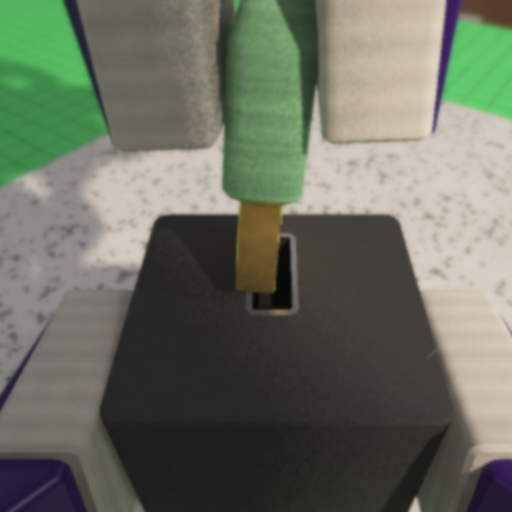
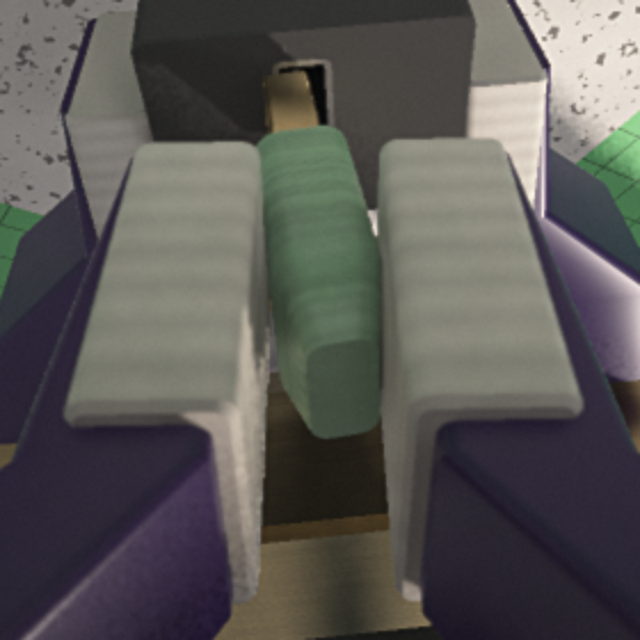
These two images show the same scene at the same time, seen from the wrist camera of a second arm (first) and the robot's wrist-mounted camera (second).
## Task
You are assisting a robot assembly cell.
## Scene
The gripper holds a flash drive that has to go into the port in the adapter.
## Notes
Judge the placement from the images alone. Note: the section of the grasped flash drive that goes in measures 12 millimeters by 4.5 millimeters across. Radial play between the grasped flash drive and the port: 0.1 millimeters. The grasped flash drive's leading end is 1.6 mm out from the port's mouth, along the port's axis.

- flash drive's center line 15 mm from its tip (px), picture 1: (266, 148)
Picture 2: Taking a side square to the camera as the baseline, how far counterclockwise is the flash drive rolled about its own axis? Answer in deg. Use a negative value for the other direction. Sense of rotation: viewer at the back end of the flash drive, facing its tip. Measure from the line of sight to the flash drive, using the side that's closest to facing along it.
-6
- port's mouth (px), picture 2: (304, 106)
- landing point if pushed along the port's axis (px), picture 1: (257, 272)
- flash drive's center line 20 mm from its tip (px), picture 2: (316, 257)
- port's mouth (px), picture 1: (272, 270)
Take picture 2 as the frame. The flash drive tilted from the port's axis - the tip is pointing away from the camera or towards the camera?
away
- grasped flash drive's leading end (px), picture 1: (256, 263)
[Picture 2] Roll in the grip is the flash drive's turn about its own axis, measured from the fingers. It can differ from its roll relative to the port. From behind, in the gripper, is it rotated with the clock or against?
against
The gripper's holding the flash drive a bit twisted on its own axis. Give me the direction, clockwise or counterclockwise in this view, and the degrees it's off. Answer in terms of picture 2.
Counterclockwise, 2°
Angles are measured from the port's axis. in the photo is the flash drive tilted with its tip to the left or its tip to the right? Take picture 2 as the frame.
left
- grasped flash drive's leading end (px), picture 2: (287, 120)
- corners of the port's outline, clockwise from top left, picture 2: (278, 67), (324, 63), (329, 142), (286, 146)
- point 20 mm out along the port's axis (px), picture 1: (271, 132)
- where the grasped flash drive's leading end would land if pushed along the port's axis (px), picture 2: (287, 109)
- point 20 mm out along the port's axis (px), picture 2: (319, 273)
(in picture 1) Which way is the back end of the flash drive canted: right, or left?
It's canted right.
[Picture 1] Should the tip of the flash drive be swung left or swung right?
It should be swung right.
